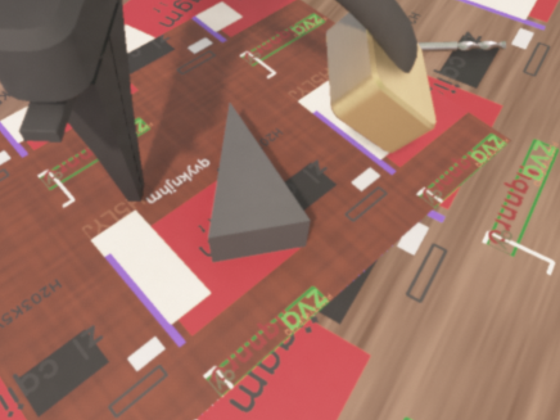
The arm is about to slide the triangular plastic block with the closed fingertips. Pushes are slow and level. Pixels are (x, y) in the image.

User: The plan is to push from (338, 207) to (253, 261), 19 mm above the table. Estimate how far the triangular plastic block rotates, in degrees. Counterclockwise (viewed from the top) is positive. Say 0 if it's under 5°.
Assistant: -40
